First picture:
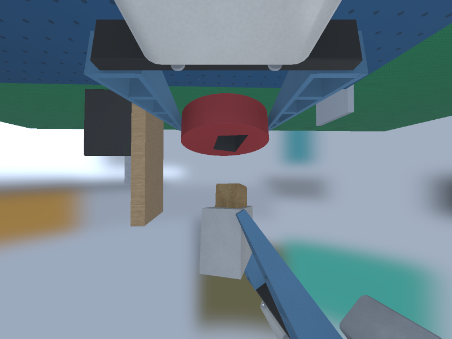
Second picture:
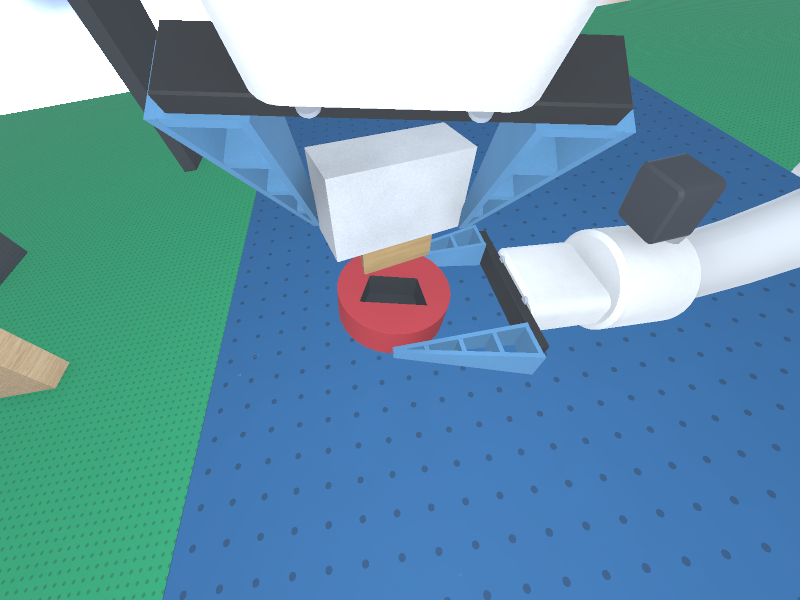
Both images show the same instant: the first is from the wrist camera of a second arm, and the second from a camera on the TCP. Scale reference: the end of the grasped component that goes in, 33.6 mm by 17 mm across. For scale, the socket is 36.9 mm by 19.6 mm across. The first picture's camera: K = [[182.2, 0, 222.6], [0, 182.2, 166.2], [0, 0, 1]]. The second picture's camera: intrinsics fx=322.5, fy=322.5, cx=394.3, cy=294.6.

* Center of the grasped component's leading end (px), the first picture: (232, 185)
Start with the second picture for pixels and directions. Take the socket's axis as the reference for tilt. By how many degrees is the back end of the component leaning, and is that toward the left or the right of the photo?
4.0°, toward the left.
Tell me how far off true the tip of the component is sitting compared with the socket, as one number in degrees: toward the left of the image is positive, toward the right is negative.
-4.0°
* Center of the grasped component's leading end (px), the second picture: (389, 253)
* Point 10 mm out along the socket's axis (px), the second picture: (395, 277)
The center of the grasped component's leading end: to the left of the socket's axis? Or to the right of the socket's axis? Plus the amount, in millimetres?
Left, 4.3 mm
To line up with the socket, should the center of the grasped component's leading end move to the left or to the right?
Right
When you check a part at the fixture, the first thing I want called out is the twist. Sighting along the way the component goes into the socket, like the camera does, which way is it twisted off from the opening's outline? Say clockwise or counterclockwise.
counterclockwise
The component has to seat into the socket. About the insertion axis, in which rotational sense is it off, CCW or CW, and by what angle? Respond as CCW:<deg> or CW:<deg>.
CCW:25.5
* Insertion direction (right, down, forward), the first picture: [-0.01, -0.97, 0.23]
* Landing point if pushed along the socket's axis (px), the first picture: (231, 146)
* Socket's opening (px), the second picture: (393, 289)
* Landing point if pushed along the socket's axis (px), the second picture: (385, 293)
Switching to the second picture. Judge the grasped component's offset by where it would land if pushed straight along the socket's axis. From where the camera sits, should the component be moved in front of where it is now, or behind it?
behind
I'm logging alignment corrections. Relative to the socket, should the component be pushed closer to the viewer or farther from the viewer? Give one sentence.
It should be pushed farther from the viewer.
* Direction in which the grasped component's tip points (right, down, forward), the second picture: [-0.03, 0.65, 0.76]
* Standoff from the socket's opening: 30.4 mm
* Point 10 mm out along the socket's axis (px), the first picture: (228, 156)
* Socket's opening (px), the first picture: (228, 143)
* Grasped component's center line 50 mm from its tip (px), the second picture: (392, 151)
